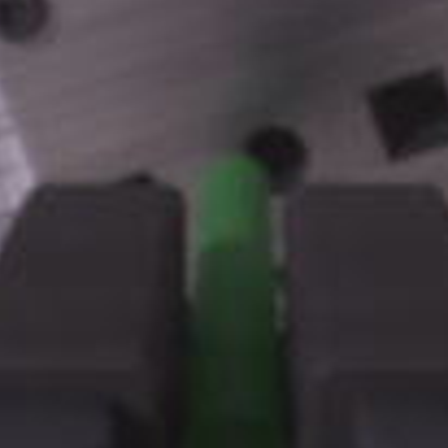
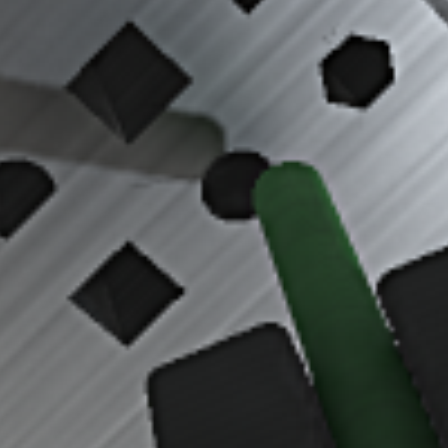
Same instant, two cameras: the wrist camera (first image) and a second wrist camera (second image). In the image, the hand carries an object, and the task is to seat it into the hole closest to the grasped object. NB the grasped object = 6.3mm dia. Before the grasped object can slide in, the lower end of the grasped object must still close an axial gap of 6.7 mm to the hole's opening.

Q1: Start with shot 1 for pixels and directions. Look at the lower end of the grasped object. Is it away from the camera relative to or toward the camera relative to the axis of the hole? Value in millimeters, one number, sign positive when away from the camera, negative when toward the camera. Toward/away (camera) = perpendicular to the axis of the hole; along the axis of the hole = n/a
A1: 1.1
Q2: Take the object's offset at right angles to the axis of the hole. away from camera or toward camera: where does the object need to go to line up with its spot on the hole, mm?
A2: toward camera, 1.1 mm
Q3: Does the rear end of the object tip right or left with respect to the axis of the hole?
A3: Right
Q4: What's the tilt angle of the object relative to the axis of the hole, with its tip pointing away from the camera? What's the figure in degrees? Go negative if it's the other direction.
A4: 1
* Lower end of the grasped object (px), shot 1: [234, 187]
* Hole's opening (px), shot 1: [274, 161]
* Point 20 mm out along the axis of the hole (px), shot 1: [260, 241]
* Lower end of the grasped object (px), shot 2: [289, 194]
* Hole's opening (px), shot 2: [239, 186]
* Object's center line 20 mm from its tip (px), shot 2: [333, 308]
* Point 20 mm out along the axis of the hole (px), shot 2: [295, 282]
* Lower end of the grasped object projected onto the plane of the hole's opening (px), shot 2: [270, 166]
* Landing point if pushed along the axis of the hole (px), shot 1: [241, 164]
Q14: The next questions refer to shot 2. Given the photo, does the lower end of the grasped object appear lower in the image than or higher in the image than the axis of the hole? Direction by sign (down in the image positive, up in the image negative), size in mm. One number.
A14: -1.8
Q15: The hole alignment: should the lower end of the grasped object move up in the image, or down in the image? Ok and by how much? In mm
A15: Down, 1.8 mm
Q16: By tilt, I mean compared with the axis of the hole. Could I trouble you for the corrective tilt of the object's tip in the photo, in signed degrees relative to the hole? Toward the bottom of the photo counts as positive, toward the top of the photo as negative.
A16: +2°
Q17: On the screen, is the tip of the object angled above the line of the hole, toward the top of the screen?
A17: Yes
